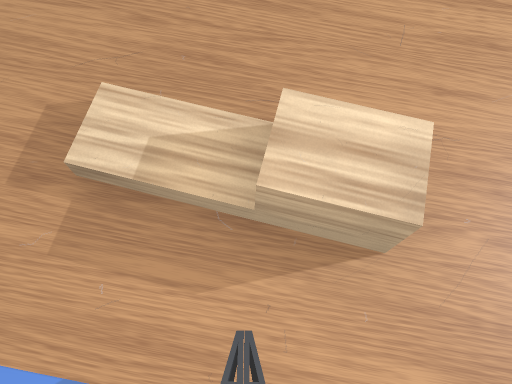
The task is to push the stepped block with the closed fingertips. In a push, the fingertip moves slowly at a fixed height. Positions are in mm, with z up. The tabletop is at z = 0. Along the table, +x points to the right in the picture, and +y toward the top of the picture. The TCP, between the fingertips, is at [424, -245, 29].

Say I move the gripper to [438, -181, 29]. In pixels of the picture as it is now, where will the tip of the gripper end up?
[278, 170]

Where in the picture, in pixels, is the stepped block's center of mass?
[280, 166]

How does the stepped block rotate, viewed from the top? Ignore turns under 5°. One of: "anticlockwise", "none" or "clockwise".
none

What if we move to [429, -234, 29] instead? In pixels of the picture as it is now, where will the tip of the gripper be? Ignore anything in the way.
[257, 306]

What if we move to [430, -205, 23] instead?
[260, 232]

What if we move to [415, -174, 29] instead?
[222, 154]

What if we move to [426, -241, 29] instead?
[247, 327]

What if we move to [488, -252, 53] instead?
[464, 364]

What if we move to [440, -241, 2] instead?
[281, 330]
